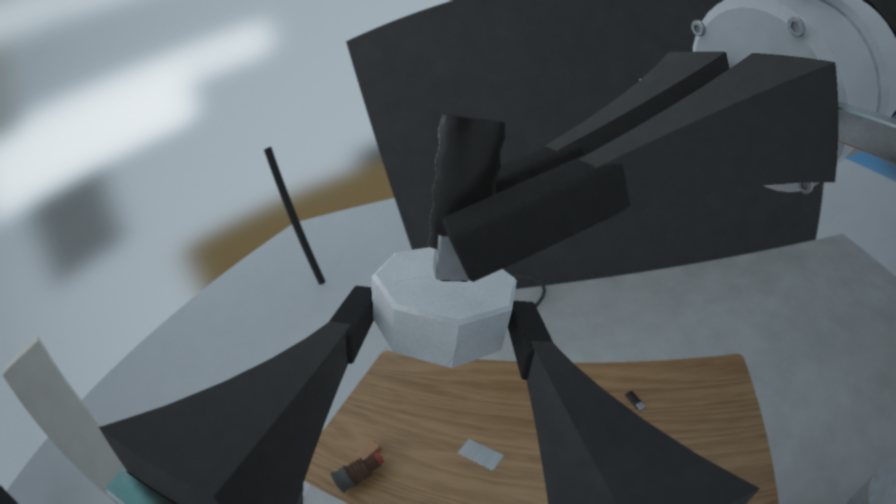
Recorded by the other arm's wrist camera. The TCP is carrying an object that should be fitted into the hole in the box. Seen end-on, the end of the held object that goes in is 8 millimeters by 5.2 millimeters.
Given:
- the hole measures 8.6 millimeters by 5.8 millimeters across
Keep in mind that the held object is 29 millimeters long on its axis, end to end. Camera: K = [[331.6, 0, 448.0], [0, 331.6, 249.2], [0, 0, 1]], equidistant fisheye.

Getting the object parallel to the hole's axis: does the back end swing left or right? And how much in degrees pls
0.0°
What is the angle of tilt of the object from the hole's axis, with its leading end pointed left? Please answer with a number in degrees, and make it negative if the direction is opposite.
0.0
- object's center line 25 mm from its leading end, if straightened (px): [471, 143]
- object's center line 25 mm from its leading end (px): [471, 143]
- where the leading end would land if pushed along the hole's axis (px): [444, 343]
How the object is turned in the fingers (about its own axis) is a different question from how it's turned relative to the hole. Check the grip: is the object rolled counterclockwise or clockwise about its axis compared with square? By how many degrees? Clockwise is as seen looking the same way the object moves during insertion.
0.0°
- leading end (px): [453, 273]
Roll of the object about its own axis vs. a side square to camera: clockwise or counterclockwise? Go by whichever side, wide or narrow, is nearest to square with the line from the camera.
counterclockwise
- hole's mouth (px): [452, 276]
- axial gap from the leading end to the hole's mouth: 18.1 mm
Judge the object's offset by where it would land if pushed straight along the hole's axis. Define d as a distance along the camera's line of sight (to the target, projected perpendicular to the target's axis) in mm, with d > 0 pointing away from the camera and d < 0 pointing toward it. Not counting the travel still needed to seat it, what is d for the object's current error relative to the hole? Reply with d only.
-31.1
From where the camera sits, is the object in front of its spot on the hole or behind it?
in front
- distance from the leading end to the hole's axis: 31.1 mm
